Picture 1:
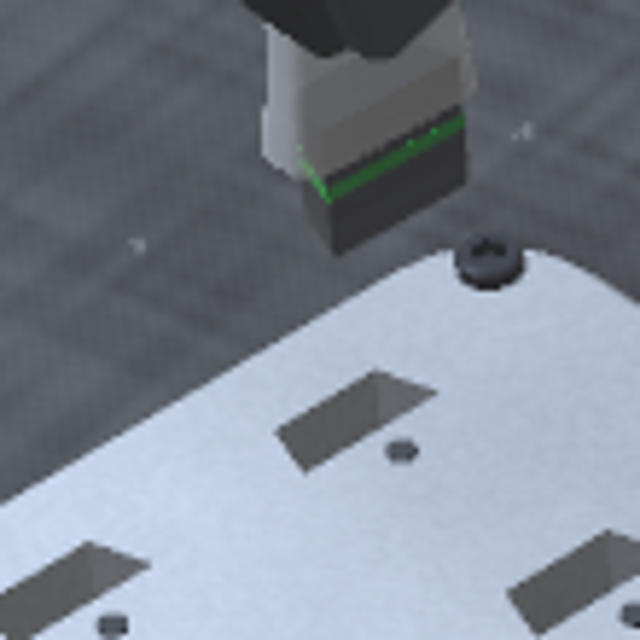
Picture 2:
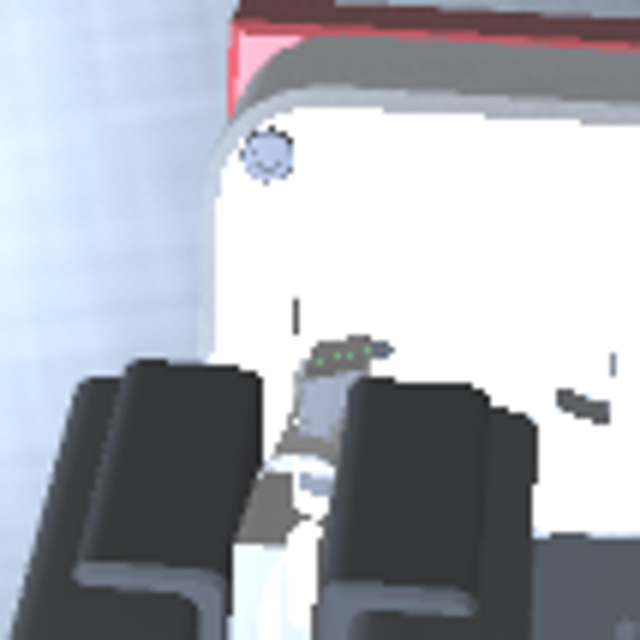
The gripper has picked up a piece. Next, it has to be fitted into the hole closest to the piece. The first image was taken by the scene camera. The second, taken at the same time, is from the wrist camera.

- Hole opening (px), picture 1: (348, 416)
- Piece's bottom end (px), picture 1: (379, 208)
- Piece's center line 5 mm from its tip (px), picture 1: (373, 143)
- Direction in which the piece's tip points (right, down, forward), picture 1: [0.03, 0.76, 0.65]
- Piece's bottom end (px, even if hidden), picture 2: (340, 395)
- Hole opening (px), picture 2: (319, 346)
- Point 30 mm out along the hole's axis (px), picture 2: (290, 472)
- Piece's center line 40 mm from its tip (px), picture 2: (283, 593)
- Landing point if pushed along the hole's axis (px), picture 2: (354, 328)
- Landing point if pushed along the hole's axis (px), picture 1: (398, 423)
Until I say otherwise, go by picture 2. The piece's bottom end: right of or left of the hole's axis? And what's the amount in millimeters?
Right, 2 mm
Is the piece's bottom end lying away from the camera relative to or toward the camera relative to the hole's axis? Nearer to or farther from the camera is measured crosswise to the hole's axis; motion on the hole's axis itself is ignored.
Toward
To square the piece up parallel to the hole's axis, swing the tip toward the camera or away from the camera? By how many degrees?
0°
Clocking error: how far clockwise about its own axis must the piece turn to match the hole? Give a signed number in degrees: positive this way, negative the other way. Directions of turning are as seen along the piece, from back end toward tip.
-1
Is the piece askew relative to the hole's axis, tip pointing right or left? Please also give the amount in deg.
Right, 1°
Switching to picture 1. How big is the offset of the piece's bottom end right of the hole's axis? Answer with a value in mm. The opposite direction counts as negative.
3
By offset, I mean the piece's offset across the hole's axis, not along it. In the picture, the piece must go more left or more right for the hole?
More left
